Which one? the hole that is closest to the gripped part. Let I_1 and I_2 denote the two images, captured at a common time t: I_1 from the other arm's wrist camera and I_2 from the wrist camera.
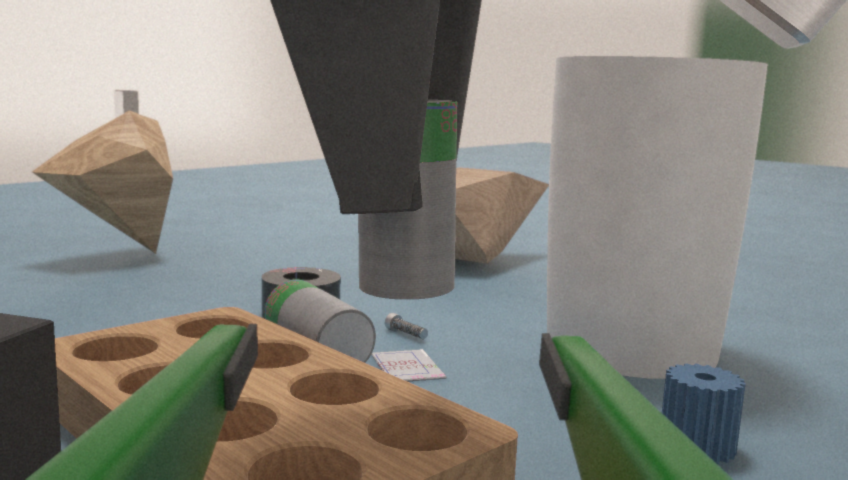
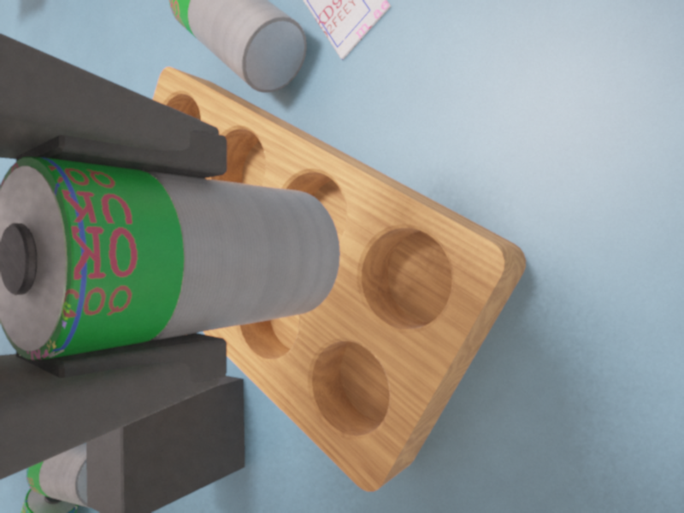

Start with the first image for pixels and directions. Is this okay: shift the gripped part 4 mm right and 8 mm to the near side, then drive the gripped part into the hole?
Yes. It's already straight, so go ahead.
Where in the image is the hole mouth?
(417, 426)
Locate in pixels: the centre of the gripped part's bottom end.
(406, 287)
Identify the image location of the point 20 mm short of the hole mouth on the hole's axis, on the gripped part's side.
(420, 356)
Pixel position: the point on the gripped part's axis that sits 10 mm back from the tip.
(406, 251)
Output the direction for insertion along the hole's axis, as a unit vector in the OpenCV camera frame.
[-0.04, 0.98, 0.20]
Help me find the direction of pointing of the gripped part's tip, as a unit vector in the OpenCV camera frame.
[-0.01, 0.98, 0.20]
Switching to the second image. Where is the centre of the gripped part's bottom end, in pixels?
(291, 252)
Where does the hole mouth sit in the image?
(402, 278)
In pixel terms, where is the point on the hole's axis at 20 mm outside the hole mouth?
(361, 282)
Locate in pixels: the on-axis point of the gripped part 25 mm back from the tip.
(190, 255)
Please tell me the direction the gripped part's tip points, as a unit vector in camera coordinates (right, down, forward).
[0.60, -0.02, 0.80]
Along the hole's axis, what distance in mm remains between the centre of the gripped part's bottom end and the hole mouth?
36 mm
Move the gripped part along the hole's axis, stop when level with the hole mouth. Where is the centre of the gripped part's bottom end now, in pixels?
(380, 253)
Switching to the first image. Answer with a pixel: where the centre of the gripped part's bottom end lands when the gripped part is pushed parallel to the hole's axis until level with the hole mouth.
(402, 412)
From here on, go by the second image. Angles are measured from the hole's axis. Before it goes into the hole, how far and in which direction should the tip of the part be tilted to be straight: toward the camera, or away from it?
2° away from the camera
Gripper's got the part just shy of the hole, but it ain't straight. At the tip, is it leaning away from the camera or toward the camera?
Toward
